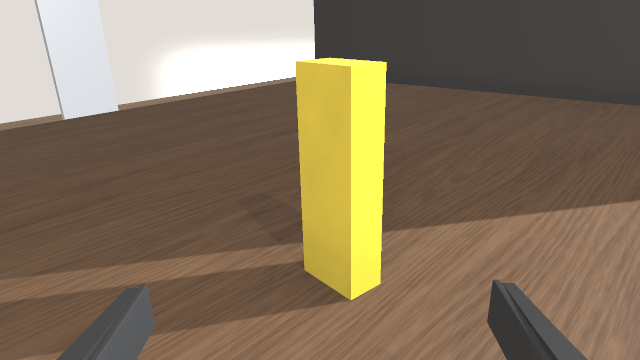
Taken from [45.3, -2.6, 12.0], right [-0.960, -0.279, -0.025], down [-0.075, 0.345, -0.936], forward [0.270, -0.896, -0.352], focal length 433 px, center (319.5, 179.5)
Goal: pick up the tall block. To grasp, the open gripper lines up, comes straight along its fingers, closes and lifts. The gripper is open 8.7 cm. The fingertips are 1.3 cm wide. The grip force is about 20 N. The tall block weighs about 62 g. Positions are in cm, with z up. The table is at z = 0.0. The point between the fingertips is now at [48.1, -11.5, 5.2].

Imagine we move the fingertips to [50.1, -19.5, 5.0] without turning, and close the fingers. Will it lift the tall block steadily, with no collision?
No.

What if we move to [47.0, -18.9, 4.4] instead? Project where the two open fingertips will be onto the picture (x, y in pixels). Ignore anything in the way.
[289, 215] and [502, 212]

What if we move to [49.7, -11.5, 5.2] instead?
[99, 295] and [422, 291]

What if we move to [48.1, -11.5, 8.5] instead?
[128, 185] and [505, 178]
